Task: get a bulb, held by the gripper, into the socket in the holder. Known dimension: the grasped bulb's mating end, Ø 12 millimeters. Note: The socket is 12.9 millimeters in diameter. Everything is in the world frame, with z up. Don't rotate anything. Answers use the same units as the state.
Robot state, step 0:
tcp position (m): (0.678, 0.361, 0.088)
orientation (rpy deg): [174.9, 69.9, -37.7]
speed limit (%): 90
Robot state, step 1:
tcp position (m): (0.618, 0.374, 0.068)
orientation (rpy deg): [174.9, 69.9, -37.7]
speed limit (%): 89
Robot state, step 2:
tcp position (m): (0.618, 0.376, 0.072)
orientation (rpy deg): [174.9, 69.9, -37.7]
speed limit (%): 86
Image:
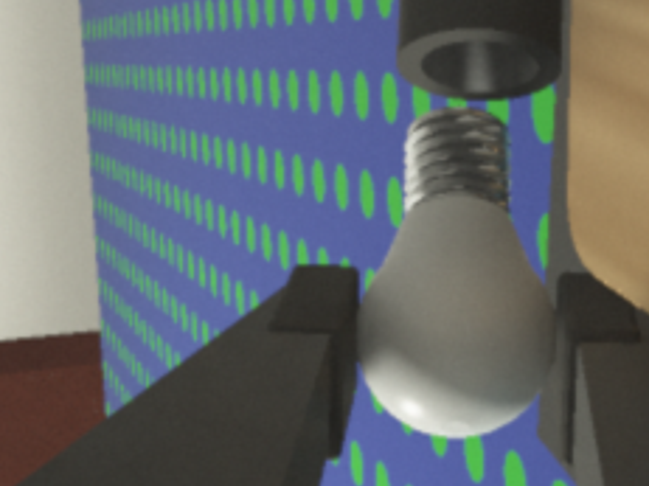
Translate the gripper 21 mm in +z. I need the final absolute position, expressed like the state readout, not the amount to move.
(0.618, 0.376, 0.093)
